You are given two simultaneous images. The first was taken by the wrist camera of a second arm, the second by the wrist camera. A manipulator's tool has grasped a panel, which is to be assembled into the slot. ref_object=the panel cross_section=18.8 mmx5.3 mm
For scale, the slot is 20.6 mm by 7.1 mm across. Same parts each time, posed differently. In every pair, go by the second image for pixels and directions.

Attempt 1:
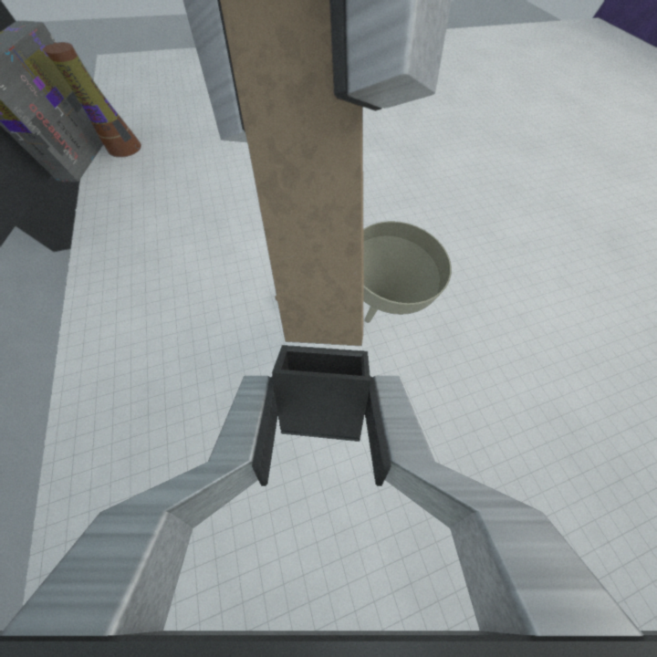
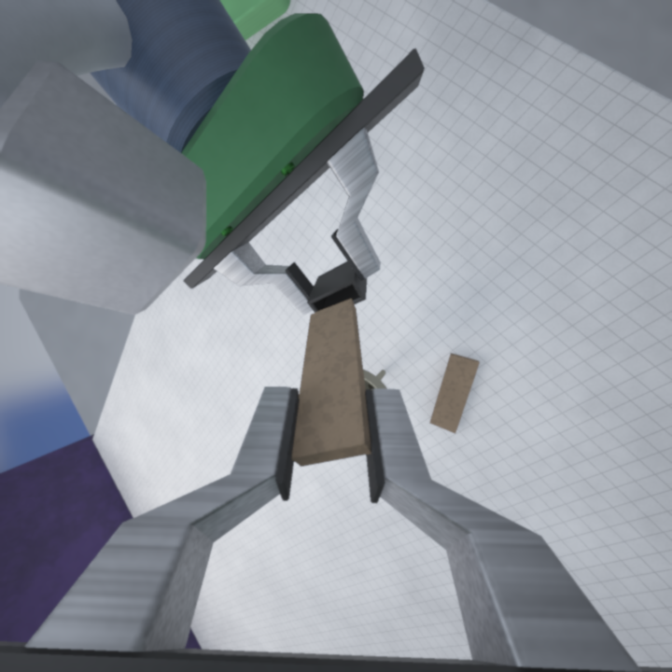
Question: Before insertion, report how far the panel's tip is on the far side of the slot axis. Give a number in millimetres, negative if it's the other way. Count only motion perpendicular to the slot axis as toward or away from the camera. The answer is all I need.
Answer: 0.5
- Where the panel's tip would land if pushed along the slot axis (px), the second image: [335, 301]

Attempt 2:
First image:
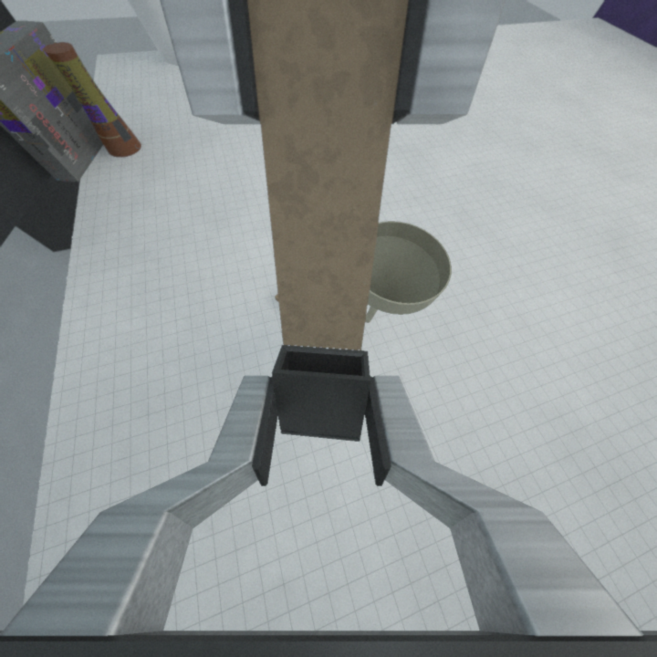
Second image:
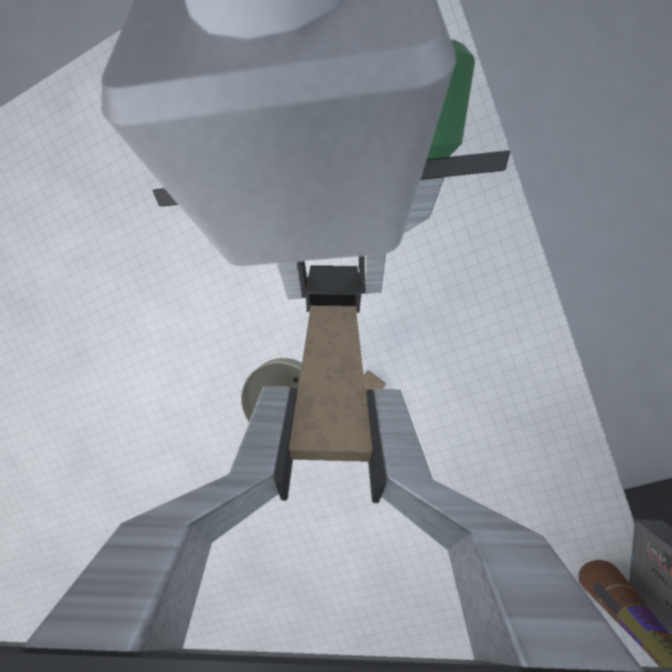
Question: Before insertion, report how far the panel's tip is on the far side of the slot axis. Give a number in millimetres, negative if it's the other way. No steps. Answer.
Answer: 0.0
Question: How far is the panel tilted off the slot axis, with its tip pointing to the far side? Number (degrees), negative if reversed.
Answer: 0
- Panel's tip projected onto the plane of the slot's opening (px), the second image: [333, 302]

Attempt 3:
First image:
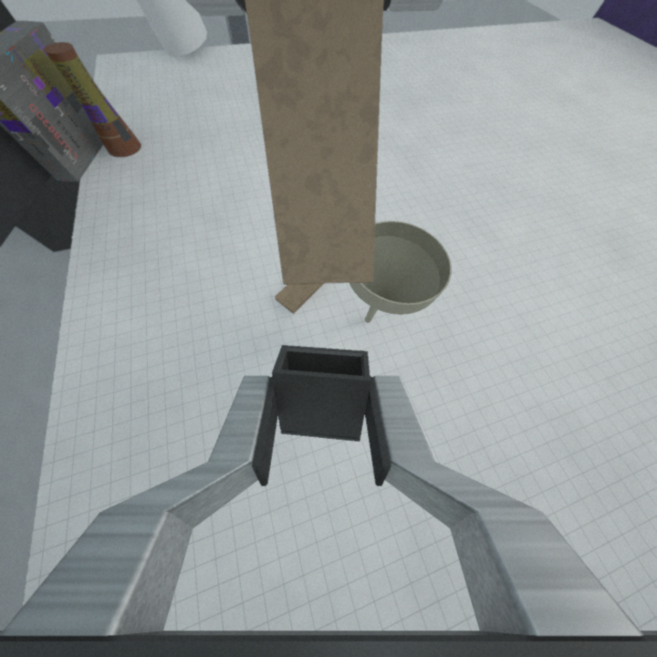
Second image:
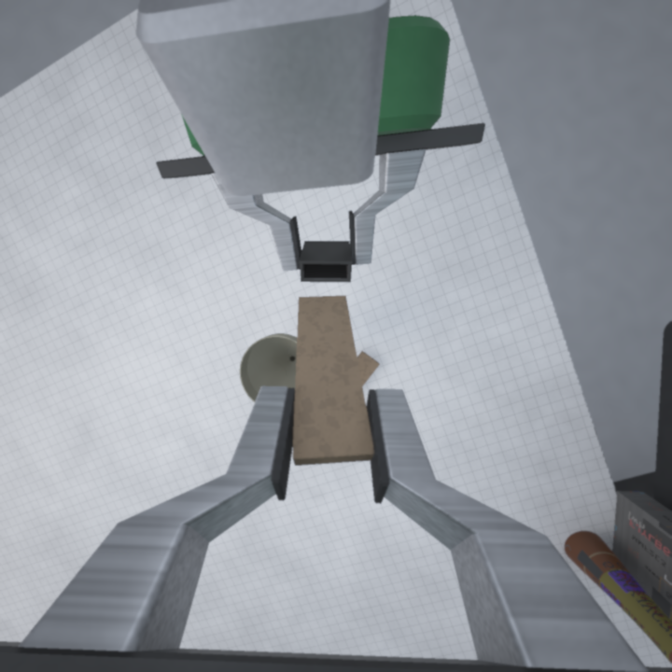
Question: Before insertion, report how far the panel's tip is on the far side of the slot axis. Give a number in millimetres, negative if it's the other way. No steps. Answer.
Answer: 1.9
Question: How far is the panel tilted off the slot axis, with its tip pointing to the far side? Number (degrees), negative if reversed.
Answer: -7
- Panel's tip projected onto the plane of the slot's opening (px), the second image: [324, 275]
